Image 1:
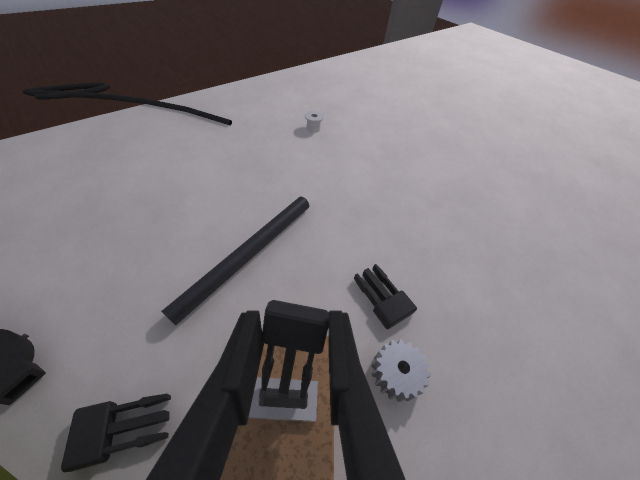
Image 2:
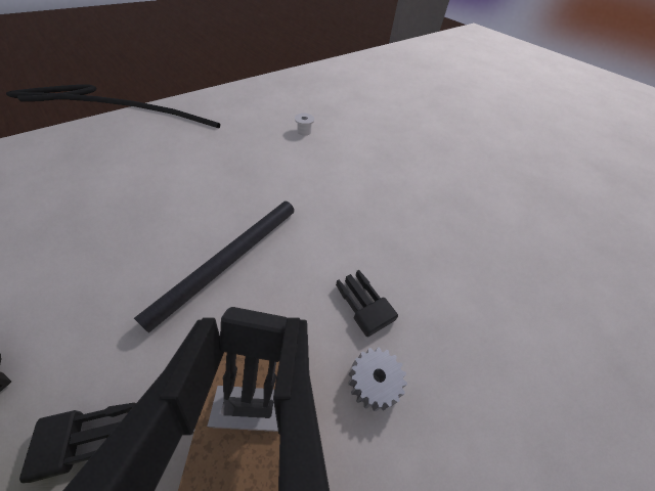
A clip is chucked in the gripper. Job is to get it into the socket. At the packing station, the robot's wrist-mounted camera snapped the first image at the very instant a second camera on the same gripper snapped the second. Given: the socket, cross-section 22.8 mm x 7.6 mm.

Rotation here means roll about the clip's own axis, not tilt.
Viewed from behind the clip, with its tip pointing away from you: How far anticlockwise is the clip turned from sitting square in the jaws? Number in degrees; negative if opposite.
-4
